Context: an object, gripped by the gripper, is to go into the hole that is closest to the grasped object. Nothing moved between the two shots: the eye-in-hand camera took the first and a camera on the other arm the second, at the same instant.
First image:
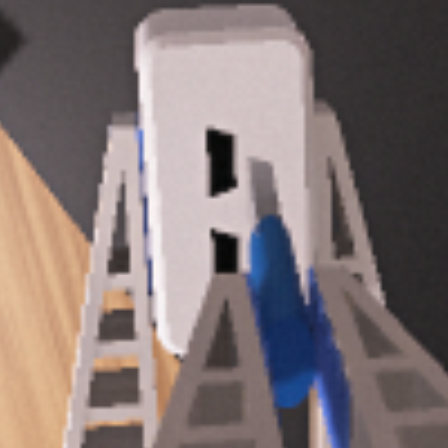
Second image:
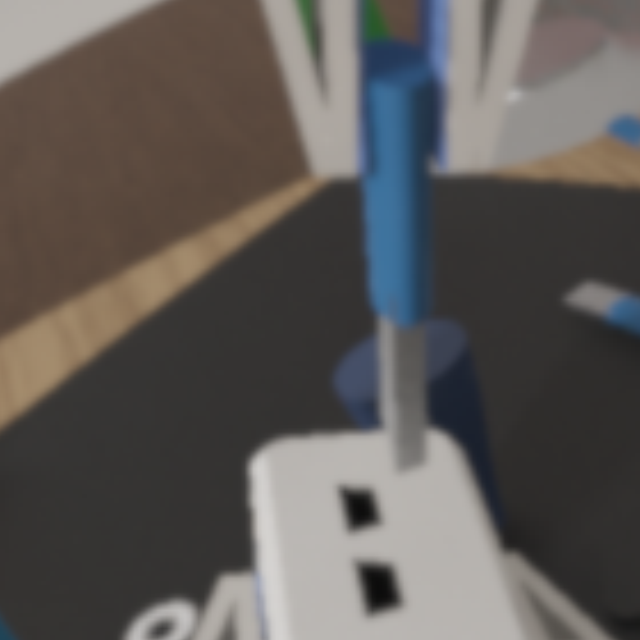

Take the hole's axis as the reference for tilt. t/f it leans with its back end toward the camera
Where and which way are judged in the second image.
true
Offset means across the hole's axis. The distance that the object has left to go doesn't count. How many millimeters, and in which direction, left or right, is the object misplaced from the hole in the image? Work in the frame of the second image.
4.3 mm, right
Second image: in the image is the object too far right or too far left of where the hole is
too far right
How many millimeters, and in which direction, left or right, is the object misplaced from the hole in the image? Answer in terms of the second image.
4.3 mm, right
